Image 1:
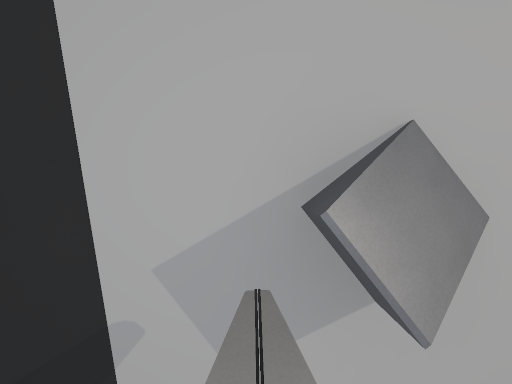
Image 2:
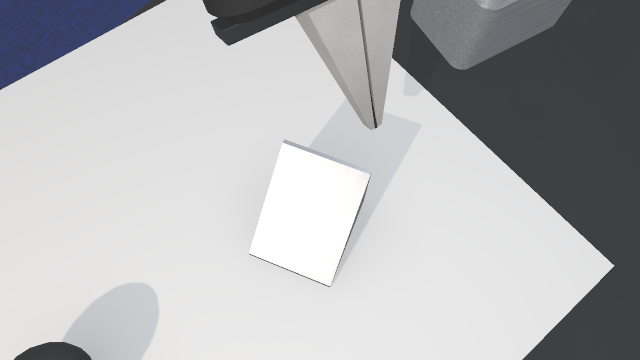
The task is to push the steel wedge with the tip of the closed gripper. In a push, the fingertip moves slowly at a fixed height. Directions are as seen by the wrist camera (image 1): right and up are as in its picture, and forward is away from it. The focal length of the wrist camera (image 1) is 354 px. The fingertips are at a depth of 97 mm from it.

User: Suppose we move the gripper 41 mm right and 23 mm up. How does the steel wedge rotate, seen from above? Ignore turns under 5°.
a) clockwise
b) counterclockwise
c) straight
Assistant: a
